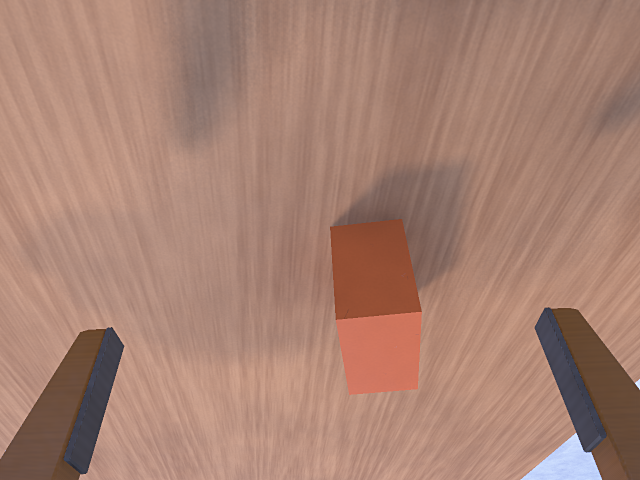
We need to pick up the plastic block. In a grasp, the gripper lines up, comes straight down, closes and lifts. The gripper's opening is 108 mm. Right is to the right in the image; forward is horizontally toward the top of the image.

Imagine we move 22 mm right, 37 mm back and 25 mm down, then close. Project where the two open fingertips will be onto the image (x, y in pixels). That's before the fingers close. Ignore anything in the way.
[232, 329] and [539, 315]

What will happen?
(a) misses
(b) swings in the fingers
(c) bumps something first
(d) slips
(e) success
e

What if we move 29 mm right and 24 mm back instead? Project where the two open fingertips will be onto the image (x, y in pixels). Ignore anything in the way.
[241, 377] and [608, 361]

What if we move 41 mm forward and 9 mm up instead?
[37, 257] and [631, 229]

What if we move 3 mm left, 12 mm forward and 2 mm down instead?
[94, 304] and [540, 283]

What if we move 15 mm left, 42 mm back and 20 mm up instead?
[92, 473] and [461, 457]
